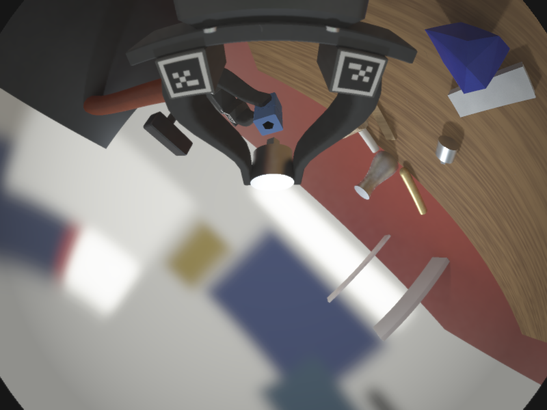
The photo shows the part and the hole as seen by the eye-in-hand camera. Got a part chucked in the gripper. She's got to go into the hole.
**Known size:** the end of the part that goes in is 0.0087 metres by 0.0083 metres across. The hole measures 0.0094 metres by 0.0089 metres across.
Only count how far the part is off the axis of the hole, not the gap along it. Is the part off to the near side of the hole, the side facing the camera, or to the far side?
near
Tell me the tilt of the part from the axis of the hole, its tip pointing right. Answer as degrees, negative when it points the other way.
1.1
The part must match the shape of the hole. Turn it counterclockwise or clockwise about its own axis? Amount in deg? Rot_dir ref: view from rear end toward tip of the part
Unclear from this view: somewhere between 5.0° counterclockwise and 35.0° counterclockwise. I'd look again from closer, or from another side.
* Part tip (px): (273, 141)
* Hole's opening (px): (268, 125)
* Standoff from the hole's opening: 26.1 mm
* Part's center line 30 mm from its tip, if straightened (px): (273, 177)
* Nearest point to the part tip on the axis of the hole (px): (267, 149)
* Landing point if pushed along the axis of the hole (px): (273, 117)
